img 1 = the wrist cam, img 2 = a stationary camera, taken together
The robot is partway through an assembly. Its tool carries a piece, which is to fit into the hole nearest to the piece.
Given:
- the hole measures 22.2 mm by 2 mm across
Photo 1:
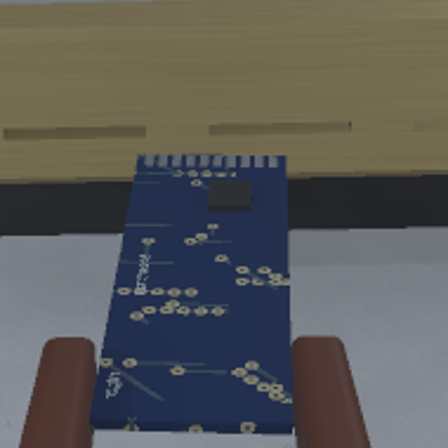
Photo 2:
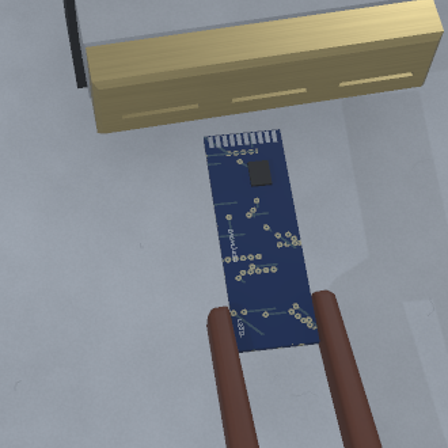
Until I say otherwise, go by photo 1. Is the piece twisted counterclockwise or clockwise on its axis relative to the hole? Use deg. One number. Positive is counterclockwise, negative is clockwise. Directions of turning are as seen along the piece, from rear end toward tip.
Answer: -1
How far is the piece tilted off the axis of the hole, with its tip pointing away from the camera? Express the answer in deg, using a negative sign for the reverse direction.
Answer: -1
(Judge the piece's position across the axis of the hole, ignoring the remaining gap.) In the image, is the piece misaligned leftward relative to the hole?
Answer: Yes
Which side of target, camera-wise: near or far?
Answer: Near.
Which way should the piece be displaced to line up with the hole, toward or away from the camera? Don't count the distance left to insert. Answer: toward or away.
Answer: away
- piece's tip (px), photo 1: [212, 159]
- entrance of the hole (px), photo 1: [279, 128]
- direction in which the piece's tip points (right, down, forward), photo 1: [0.06, -0.42, 0.90]
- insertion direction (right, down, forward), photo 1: [0.01, -0.40, 0.92]
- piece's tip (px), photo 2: [241, 133]
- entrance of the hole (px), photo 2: [269, 95]
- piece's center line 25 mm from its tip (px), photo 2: [255, 213]
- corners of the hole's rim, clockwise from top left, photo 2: [232, 98], [307, 87], [306, 91], [231, 102]
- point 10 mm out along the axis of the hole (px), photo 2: [277, 124]
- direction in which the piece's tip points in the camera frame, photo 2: [-0.13, -0.91, 0.39]
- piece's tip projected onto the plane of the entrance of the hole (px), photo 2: [233, 99]
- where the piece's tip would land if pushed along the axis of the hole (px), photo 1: [210, 127]
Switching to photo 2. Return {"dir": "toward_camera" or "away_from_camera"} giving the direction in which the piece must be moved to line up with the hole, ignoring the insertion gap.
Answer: {"dir": "away_from_camera"}
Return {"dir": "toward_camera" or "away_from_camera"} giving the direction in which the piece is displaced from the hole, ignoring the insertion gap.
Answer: {"dir": "toward_camera"}
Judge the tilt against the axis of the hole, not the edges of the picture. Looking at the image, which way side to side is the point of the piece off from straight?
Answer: Right
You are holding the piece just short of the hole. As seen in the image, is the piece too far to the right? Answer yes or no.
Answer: No
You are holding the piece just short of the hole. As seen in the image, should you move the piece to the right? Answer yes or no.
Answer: Yes
